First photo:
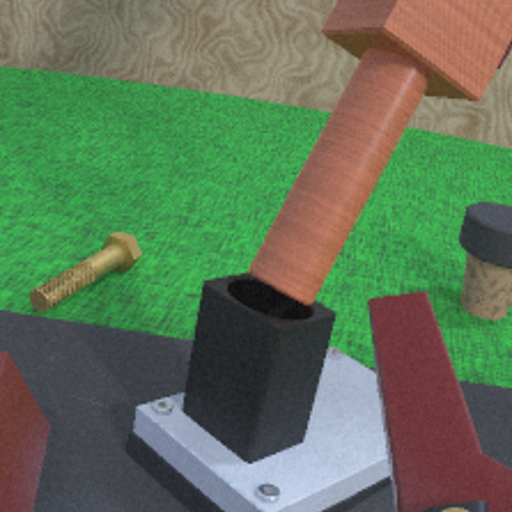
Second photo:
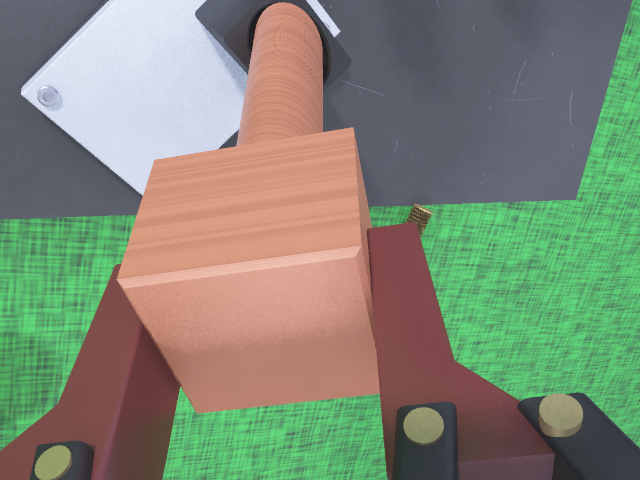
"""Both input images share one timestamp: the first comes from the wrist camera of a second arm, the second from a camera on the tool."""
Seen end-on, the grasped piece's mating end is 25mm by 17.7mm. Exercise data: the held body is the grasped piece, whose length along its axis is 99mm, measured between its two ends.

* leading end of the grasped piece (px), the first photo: [278, 288]
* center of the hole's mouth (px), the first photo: [269, 297]
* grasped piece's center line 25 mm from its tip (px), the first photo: [322, 206]
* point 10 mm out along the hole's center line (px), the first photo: [276, 263]
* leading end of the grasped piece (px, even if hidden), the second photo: [289, 46]
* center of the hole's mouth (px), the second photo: [290, 51]
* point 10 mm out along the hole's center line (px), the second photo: [301, 58]
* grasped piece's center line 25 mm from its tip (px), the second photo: [285, 95]
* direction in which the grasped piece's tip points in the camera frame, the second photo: [0.00, -0.68, 0.73]
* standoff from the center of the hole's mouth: 4 mm
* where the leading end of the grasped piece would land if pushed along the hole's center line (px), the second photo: [284, 43]
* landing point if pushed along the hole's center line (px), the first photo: [275, 301]
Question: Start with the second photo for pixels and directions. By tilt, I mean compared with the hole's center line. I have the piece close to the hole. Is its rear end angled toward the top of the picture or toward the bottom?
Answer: Bottom
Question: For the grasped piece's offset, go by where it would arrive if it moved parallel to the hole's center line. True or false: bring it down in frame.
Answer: True
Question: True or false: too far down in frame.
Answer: False
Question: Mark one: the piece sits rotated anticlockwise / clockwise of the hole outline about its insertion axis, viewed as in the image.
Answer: clockwise
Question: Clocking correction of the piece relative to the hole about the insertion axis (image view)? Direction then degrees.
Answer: CCW 25 deg
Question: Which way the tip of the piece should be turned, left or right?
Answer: It should be turned to the left.
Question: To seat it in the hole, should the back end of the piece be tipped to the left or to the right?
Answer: right
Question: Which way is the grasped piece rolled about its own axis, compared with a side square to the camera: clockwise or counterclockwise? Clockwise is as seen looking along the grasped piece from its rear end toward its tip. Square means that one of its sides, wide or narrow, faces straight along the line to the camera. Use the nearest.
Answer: counterclockwise
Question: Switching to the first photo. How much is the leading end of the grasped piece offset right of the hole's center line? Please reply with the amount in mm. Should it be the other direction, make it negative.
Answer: 2
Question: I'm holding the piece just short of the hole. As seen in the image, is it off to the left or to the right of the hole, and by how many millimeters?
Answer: To the right, 2 mm
